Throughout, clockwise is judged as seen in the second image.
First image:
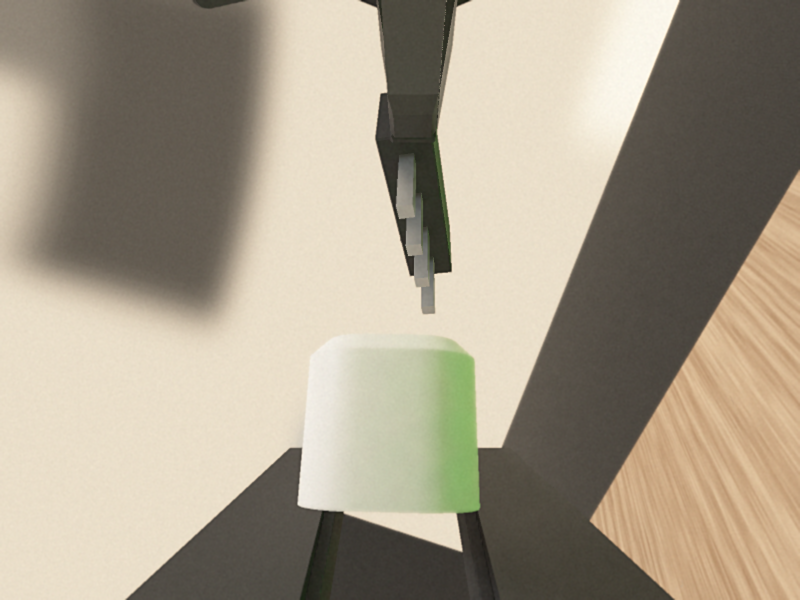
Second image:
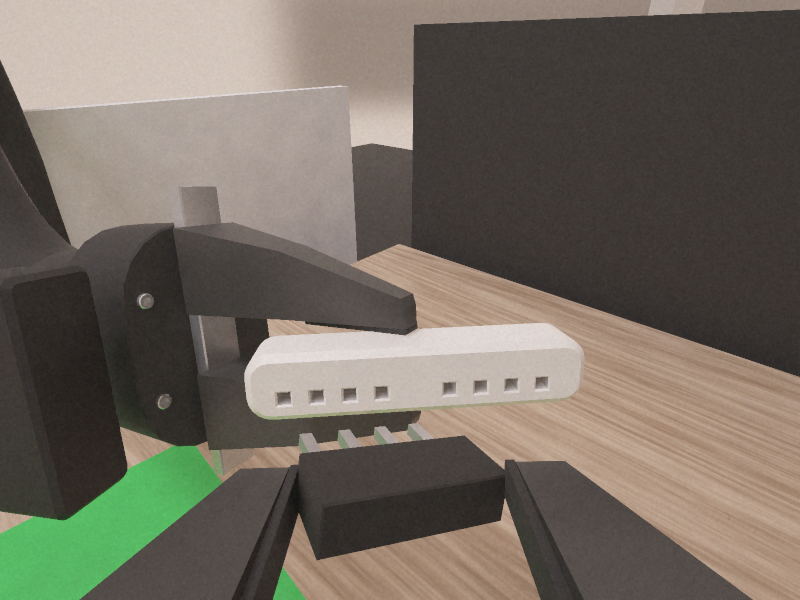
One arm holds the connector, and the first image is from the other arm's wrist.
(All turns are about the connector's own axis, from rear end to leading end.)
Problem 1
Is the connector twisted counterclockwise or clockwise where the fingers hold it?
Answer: clockwise

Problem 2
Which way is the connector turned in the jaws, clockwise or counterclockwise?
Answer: clockwise
